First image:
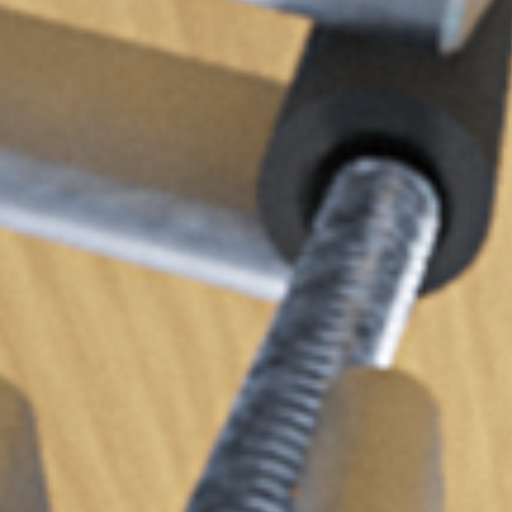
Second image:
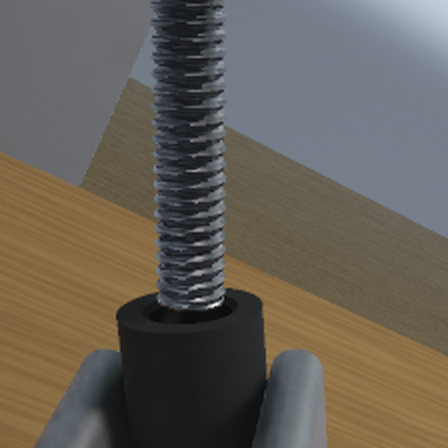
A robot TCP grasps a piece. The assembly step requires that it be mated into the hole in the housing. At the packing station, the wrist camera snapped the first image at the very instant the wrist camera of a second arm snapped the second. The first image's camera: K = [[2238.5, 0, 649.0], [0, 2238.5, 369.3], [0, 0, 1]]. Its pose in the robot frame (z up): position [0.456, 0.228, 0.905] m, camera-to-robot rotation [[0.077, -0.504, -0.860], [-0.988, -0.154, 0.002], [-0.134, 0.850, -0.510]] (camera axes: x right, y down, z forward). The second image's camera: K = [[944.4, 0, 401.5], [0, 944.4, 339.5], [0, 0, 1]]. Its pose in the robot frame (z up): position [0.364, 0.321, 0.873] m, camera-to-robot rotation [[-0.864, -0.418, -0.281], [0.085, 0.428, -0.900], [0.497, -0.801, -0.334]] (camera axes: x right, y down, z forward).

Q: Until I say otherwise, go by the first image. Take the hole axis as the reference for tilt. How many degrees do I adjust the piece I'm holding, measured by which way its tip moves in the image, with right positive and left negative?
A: -5°
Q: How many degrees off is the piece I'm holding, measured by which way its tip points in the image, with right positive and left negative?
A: 5°
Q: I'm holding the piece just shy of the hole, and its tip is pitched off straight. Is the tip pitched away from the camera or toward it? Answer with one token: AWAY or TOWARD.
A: TOWARD
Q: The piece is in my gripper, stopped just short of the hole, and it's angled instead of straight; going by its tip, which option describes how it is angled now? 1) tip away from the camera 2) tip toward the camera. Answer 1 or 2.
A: 2
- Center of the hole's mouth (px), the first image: (375, 200)
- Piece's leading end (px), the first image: (384, 206)
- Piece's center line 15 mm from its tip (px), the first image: (319, 364)
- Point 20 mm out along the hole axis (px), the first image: (330, 390)
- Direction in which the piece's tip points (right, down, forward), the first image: [0.11, -0.56, 0.82]
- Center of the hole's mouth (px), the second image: (190, 308)
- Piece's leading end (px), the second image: (191, 300)
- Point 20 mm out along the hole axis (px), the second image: (168, 72)
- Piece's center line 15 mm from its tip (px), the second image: (189, 132)
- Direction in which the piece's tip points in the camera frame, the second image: [-0.09, 0.89, 0.44]
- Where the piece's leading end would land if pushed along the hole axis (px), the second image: (191, 306)
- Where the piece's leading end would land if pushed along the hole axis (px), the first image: (385, 202)
